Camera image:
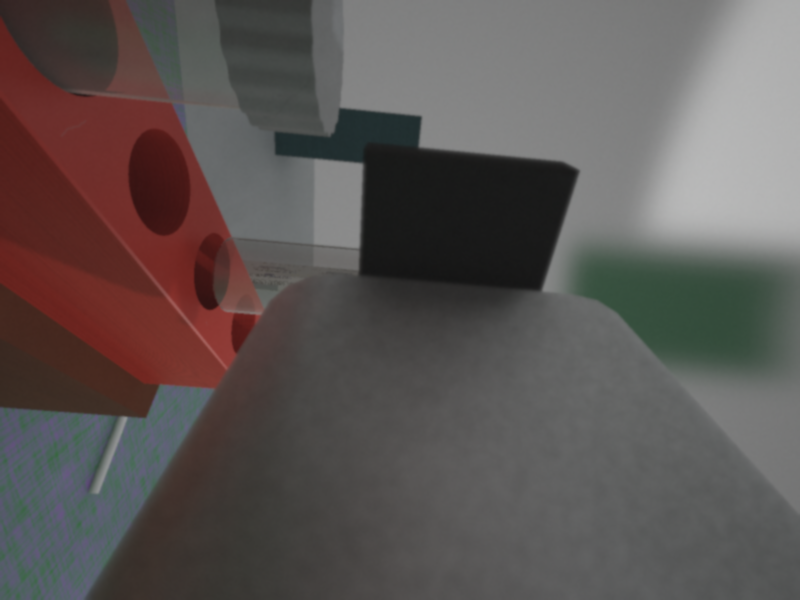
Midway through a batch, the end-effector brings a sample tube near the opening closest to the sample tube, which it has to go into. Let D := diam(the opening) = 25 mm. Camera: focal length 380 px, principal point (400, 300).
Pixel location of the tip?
(228, 274)

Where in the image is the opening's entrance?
(213, 271)

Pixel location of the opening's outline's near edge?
(194, 270)

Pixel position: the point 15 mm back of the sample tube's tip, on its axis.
(274, 278)

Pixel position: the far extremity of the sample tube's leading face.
(241, 275)

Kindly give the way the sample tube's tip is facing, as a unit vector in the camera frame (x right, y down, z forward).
[-1.00, -0.09, -0.03]

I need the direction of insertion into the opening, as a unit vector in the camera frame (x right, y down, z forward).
[-1.00, -0.09, -0.03]

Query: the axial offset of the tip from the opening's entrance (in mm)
5.0 mm

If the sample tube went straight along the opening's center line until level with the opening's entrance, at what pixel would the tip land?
(212, 273)

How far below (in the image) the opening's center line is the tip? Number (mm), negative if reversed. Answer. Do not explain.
+0.4

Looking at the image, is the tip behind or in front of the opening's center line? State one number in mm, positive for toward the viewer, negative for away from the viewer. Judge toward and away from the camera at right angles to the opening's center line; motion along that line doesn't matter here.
+0.8

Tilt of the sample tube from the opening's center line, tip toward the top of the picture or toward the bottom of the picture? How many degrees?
0°
